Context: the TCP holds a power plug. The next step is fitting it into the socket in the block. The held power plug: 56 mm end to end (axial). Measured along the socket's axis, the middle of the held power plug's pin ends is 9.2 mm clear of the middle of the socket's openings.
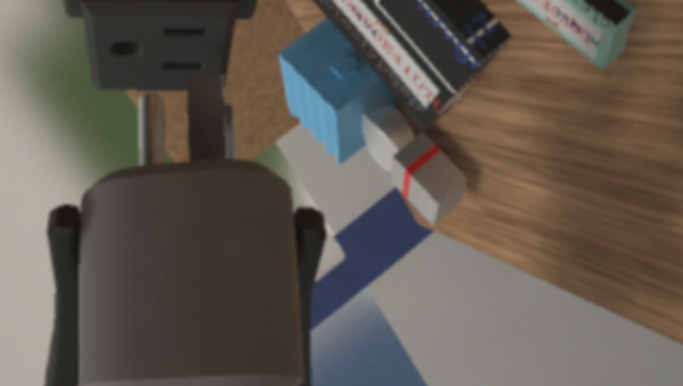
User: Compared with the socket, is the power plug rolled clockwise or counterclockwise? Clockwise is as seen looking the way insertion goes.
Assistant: counterclockwise
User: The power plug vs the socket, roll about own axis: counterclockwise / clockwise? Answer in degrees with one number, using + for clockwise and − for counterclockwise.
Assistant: -13
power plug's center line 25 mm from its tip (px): (186, 225)
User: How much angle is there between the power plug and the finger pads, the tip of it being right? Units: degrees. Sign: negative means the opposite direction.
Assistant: -1
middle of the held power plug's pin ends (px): (182, 94)
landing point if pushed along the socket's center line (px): (182, 51)
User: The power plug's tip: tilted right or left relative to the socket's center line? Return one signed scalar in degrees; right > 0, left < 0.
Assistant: -1
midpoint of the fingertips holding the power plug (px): (187, 217)
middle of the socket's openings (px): (157, 50)
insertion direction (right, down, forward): [0.00, -0.91, 0.41]
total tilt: 2 deg
